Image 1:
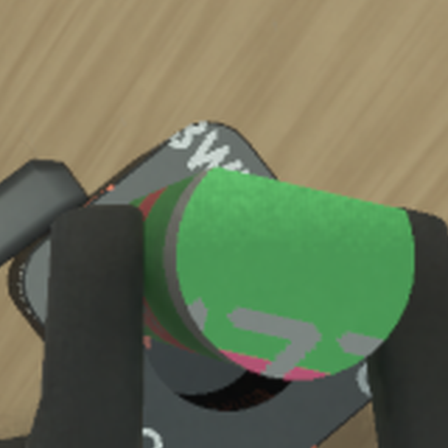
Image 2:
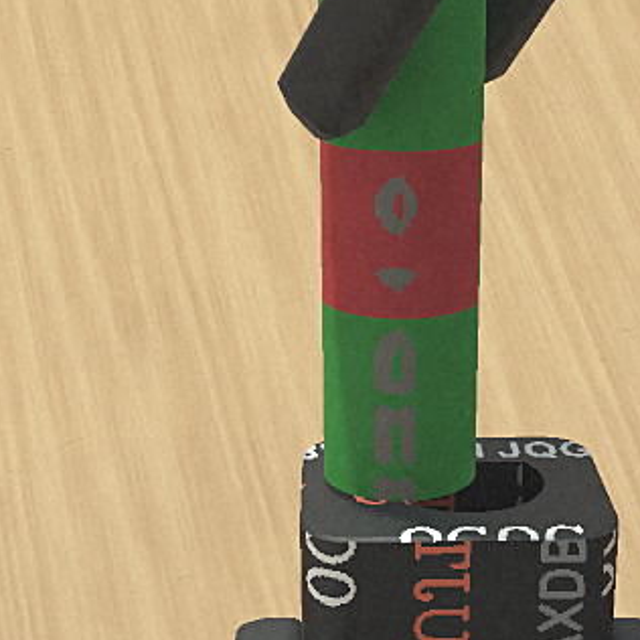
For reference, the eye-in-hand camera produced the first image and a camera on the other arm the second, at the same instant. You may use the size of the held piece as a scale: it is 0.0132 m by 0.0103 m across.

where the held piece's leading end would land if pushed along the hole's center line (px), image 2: [399, 478]
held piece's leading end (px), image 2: [399, 470]
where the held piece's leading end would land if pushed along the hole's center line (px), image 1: [186, 262]
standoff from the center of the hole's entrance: 0.08 cm
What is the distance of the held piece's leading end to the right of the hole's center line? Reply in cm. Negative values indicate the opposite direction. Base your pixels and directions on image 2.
-0.57
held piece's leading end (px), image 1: [187, 262]
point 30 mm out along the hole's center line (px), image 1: [287, 332]
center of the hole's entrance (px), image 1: [227, 322]
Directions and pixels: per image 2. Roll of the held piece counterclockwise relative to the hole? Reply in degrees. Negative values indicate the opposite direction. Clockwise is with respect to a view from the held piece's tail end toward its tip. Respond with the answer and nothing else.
39
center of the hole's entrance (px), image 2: [464, 479]
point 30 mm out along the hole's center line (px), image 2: [472, 135]
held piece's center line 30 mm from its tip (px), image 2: [401, 125]
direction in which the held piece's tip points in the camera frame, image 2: [0.00, 0.94, 0.33]
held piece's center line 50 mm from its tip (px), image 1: [287, 256]
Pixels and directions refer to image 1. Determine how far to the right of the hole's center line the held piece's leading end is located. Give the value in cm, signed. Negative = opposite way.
-0.32
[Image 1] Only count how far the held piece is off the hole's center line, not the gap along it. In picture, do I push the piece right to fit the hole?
Yes
